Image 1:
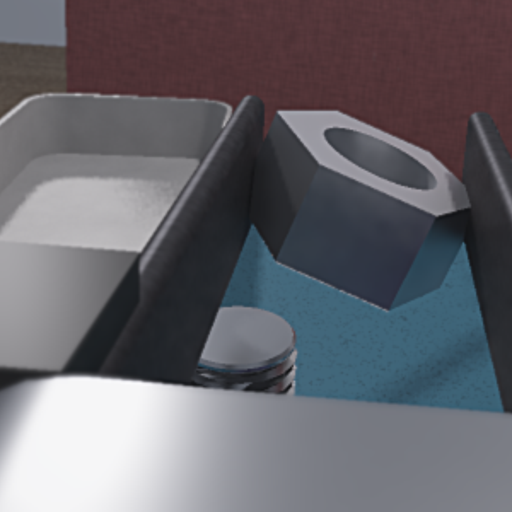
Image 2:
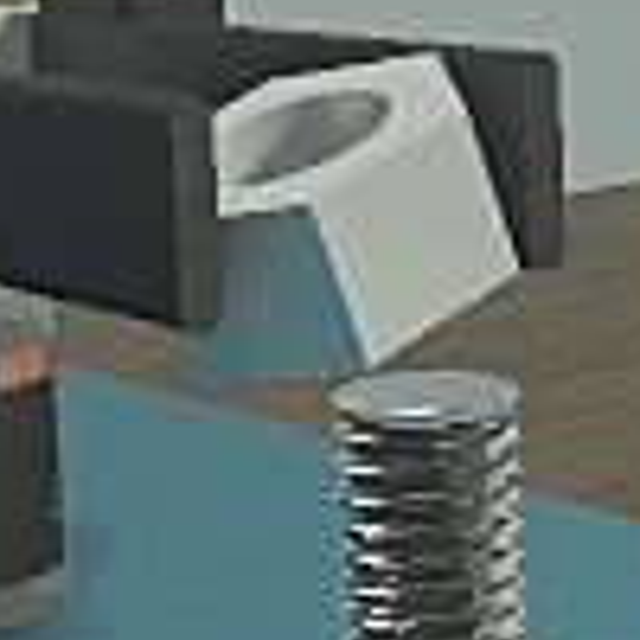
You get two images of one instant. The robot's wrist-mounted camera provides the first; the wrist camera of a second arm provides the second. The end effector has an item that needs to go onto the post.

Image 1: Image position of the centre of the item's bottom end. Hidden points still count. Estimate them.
[338, 245]
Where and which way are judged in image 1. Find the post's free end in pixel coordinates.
[237, 333]
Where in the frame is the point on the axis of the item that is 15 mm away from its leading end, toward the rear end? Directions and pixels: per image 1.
[375, 168]
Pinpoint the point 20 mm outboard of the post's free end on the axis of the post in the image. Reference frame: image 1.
[241, 218]
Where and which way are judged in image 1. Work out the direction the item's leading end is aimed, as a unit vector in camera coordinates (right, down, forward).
[-0.40, 0.88, 0.24]
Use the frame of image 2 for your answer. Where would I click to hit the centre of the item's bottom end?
[346, 295]
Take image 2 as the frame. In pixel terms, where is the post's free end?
[425, 389]
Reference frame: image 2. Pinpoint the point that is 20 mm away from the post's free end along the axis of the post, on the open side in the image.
[417, 196]
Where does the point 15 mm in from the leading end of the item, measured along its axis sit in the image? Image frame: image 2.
[295, 157]
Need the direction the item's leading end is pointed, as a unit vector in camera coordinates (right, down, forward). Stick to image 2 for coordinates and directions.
[0.32, 0.87, 0.38]
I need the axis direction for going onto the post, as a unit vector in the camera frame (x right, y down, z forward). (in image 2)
[0.05, 0.98, 0.19]
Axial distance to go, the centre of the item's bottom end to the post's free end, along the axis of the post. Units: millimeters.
13.1 mm
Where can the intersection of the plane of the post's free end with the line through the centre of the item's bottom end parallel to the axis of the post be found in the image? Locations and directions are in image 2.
[353, 428]
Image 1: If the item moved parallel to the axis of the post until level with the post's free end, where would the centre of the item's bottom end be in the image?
[334, 315]
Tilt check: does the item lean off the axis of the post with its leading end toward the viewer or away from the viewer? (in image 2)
away
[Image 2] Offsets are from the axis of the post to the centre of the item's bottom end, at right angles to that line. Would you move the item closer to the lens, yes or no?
No
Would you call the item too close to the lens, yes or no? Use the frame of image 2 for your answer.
Yes
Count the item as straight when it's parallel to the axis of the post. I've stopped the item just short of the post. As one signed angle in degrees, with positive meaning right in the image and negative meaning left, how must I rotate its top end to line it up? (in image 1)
-20.3°
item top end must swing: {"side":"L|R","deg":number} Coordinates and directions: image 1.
{"side":"L","deg":20.3}
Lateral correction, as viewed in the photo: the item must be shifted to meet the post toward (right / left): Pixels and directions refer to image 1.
Left
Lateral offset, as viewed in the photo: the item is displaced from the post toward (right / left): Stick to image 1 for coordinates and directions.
Right
